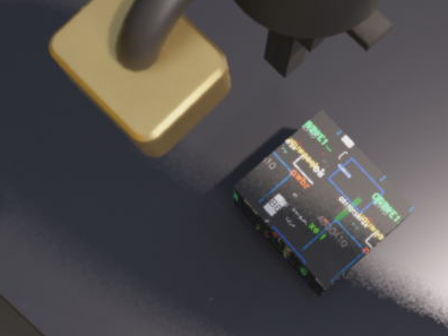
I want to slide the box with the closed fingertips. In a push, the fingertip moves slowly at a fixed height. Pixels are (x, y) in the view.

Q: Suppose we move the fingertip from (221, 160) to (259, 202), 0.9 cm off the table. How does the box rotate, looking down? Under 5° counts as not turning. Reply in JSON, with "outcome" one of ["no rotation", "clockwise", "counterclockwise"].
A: {"outcome": "counterclockwise"}
